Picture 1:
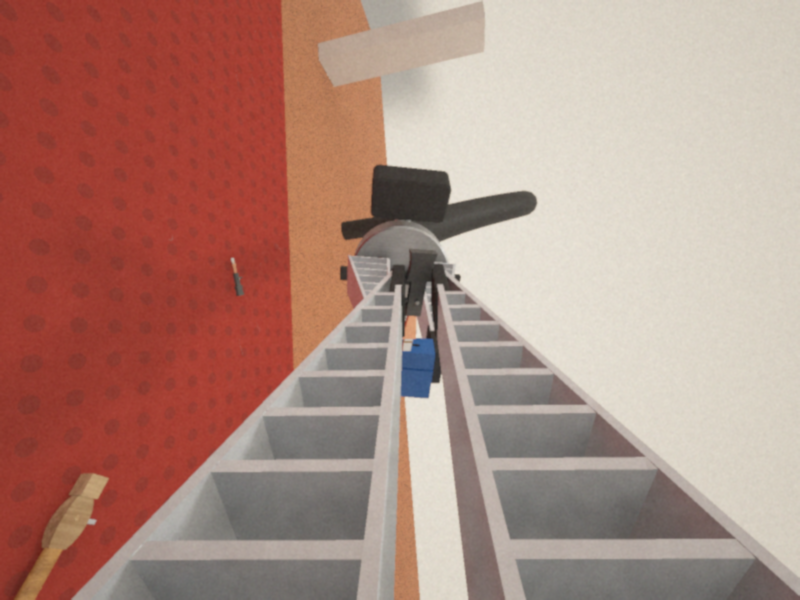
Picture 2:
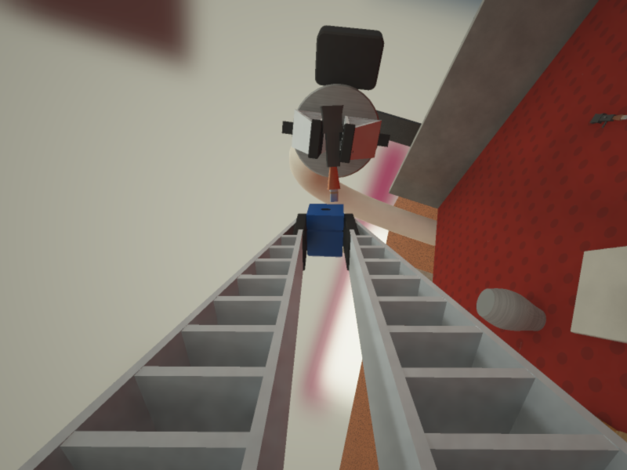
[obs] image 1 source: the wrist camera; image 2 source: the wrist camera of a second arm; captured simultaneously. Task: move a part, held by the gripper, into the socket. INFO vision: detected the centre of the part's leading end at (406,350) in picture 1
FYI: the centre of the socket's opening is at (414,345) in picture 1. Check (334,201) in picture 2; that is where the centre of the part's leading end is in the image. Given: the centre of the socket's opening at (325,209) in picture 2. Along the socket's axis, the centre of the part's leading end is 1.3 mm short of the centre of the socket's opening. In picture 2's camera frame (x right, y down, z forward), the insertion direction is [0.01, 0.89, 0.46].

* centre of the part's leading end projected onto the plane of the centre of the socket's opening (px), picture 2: (334,203)
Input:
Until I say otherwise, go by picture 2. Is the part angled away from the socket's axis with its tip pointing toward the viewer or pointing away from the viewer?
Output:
toward
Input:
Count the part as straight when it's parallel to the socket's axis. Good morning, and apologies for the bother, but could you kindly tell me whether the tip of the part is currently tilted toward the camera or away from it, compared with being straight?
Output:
Toward
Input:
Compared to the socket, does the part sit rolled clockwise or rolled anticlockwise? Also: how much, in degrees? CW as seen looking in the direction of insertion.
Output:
Can't tell exactly from this view: somewhere between 12° clockwise and 41° anticlockwise. I'd look again from closer, or from another side.
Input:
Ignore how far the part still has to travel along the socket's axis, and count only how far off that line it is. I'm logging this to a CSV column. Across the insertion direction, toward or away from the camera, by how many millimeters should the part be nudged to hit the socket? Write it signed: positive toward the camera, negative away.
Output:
7.8
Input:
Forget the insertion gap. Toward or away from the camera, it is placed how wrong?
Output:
Too far away from the camera
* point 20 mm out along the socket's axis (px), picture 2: (326,169)
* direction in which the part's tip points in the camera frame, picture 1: [-0.15, 0.89, 0.43]
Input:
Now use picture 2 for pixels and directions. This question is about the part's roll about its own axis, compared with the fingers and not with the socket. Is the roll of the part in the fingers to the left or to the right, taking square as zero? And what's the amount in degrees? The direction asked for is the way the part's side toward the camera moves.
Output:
Can't tell exactly from this view: somewhere between 9° left and 43° right. I'd look again from closer, or from another side.
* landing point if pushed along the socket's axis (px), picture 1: (405,352)
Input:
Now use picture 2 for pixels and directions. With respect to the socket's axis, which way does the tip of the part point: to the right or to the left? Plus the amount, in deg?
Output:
right, 3°
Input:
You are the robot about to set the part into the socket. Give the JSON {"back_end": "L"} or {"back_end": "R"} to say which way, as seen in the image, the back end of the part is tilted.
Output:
{"back_end": "L"}
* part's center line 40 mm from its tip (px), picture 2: (331,119)
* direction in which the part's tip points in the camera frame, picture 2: [0.05, 0.93, 0.36]
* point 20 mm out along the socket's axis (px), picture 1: (419,304)
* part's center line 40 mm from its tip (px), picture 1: (421,265)
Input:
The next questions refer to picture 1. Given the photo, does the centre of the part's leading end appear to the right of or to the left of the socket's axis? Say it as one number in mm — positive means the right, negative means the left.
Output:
-3.5
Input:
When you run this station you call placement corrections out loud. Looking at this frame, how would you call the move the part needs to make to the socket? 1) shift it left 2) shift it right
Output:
2
